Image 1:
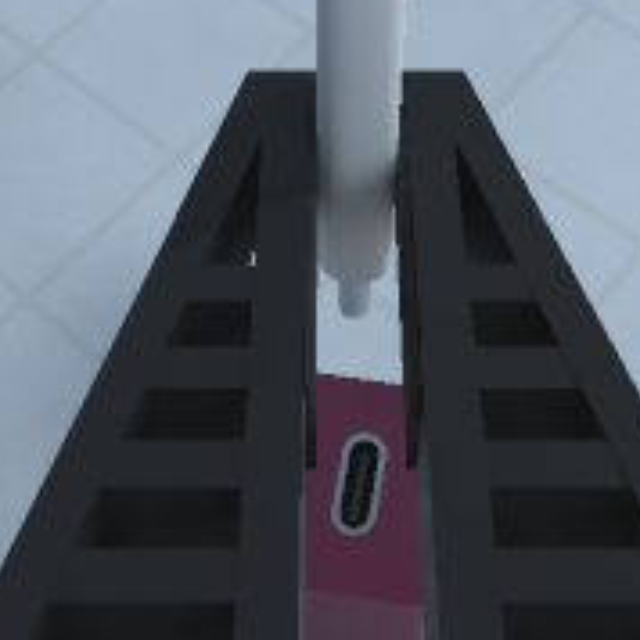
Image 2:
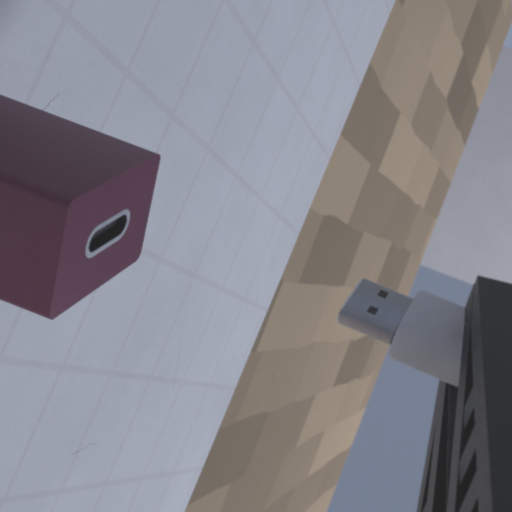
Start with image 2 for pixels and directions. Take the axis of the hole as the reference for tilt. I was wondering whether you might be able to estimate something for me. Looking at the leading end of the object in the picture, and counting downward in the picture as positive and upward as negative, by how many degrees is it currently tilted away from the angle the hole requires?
-2°
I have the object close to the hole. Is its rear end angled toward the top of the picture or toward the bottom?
Bottom
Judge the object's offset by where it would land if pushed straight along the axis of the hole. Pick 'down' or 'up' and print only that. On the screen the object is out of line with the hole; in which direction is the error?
up
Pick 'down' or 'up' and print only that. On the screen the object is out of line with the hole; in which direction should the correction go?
down
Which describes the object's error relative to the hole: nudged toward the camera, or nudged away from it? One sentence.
It's nudged away from the camera.
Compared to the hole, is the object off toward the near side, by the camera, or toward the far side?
Toward the far side, 4 mm.
